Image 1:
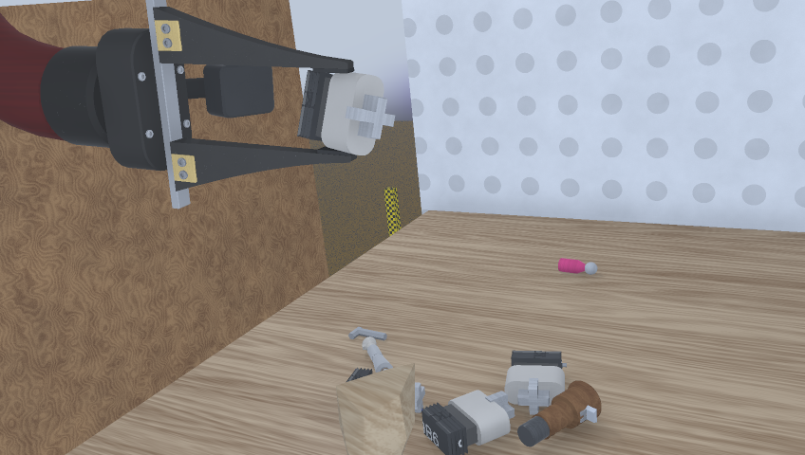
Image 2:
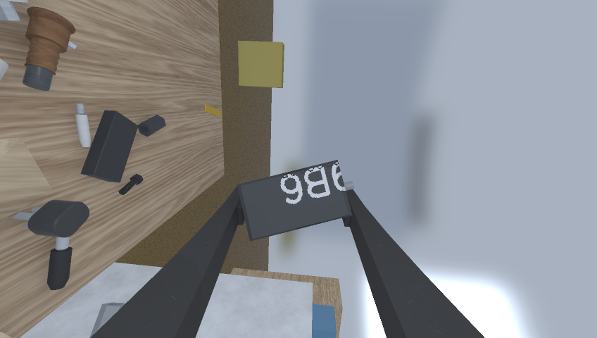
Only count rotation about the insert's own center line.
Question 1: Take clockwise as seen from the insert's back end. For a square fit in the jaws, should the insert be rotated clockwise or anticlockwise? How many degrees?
Clockwise, 15 degrees
